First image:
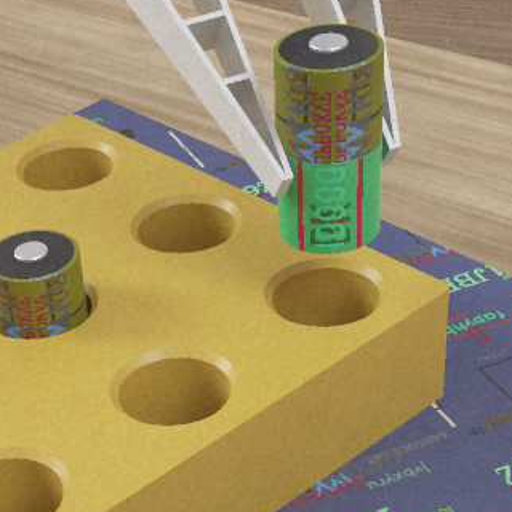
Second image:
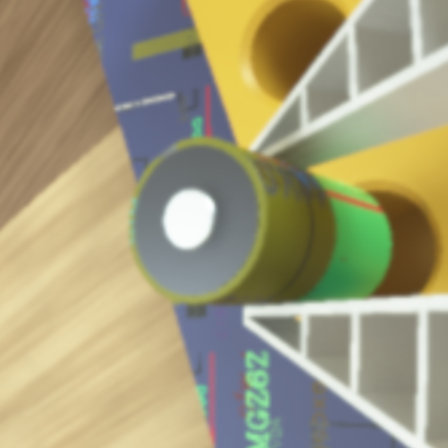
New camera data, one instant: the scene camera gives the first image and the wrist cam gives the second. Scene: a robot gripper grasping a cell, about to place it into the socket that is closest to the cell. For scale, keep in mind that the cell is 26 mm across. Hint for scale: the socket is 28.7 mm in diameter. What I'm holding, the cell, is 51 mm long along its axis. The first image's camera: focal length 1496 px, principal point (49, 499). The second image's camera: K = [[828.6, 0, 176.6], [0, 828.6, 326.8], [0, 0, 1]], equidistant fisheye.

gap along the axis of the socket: 19.8 mm
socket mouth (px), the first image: (325, 291)
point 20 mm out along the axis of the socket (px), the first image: (324, 227)
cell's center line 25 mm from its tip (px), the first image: (328, 141)
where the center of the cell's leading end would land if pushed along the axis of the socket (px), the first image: (329, 292)
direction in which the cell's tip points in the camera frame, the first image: [0.12, 0.75, 0.65]
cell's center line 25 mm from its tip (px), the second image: (272, 234)

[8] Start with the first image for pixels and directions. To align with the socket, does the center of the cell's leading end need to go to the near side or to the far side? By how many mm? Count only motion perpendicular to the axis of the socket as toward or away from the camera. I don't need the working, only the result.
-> 0.4 mm to the far side

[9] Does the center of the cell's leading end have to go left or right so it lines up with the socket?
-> left

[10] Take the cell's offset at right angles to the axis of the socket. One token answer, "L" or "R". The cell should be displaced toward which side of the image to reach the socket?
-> L

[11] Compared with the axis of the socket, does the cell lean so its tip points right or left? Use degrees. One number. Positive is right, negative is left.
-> 0
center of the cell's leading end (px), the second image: (332, 246)
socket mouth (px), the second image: (373, 251)

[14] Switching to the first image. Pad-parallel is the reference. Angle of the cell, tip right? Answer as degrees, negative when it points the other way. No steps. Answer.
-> 0
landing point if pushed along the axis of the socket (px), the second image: (370, 254)
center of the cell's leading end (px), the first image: (328, 228)
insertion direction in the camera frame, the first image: [0.13, 0.74, 0.65]
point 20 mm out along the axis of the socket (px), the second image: (335, 242)

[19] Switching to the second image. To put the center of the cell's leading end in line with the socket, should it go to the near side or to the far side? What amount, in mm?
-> 0.6 mm to the near side
